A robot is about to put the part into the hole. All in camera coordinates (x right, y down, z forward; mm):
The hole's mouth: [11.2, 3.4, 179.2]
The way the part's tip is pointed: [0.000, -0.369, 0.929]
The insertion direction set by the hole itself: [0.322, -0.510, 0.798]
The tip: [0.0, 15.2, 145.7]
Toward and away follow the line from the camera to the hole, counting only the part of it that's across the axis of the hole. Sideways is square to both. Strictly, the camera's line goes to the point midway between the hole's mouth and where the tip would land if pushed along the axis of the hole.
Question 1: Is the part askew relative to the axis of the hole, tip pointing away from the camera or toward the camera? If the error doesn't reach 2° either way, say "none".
away
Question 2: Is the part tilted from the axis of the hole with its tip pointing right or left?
left
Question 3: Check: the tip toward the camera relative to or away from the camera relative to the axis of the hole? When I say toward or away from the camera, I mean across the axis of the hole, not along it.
toward
